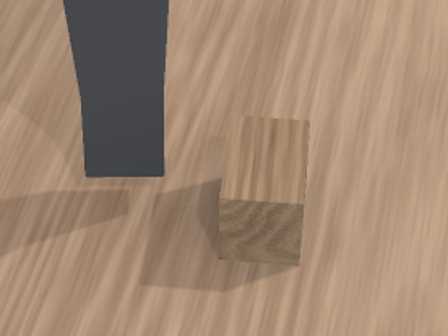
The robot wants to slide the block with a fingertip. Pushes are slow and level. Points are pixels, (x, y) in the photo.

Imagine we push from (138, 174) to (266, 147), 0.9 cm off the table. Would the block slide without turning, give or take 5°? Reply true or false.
false

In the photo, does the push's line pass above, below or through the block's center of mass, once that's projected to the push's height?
Above it

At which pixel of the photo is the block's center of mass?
(264, 189)

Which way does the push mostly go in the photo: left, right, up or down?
right
